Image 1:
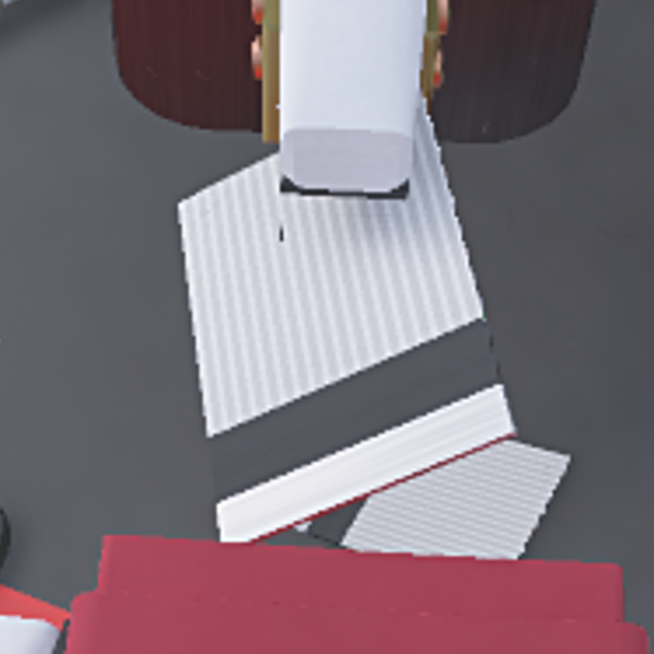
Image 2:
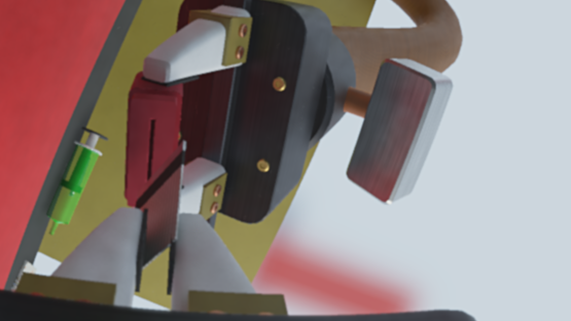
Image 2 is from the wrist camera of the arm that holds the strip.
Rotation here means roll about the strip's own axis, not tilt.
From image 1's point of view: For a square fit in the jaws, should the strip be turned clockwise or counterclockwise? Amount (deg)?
clockwise, 30°
